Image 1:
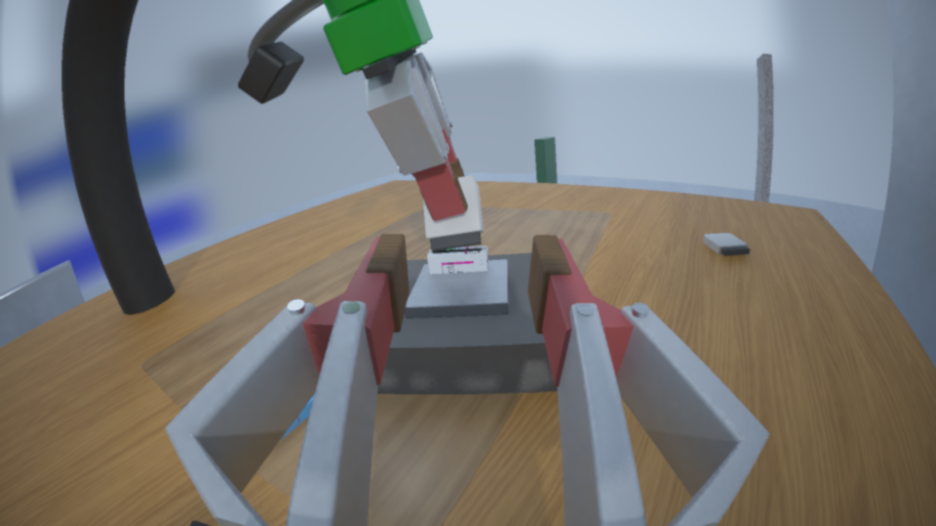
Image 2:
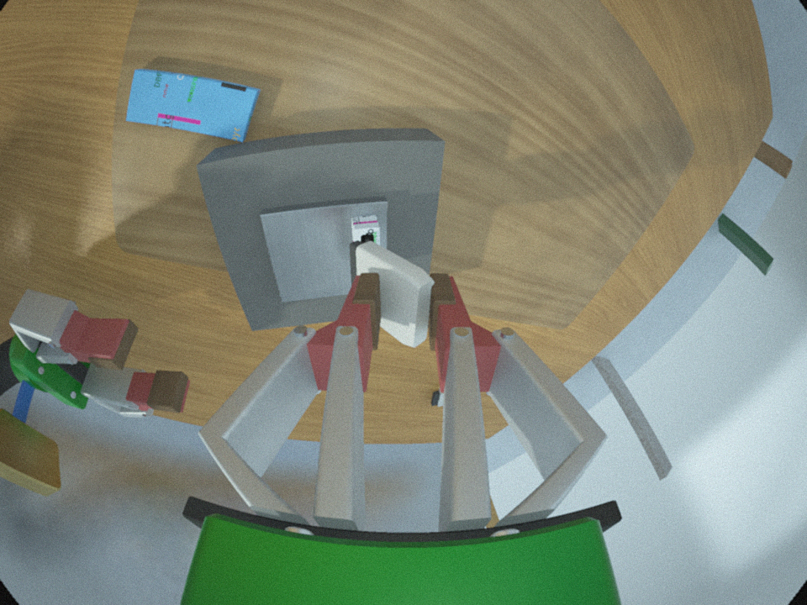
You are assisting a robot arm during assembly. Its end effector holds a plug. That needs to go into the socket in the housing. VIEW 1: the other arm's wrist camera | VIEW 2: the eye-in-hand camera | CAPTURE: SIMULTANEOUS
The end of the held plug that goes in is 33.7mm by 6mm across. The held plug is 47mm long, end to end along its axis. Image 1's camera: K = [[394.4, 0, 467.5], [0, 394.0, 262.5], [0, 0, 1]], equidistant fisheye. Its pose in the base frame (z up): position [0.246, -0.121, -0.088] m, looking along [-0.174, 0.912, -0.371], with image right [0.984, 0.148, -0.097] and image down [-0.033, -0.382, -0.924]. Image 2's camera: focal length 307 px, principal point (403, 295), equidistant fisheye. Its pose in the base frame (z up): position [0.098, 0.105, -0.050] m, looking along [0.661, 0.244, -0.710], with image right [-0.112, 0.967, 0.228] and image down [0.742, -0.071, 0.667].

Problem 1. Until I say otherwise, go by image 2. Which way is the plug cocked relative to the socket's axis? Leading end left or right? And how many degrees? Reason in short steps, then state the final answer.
Leading end at (355, 270)
30 mm back along its center line: (395, 298)
If it were straight, that would be at (362, 312)
The difference has a component of 35.6 px right
At about 2.25 px/mm, that's 35.6 / 2.25 = 15.8 mm
Its rear end leans asin(15.8 / 30) = 32° that way, so its leading end points left
Answer: Left, 32°

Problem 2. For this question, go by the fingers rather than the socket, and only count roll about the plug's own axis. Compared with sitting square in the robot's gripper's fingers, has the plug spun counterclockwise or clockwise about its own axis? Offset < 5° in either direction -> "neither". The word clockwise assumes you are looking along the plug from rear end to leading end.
neither

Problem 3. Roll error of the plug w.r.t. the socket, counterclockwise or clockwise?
Clockwise
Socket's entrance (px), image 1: (457, 250)
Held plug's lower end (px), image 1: (456, 247)
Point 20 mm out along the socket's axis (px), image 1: (454, 222)
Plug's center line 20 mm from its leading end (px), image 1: (453, 218)
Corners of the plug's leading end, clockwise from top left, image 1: (430, 249), (480, 242), (481, 244), (432, 251)
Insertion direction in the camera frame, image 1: [0.10, 0.92, 0.37]
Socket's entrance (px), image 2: (367, 262)
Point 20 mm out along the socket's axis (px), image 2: (373, 286)
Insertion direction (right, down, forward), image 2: [-0.23, -0.67, 0.71]
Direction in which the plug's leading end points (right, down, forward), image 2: [-0.71, -0.46, 0.54]
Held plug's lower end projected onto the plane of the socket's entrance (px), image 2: (354, 264)
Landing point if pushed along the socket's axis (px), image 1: (456, 254)
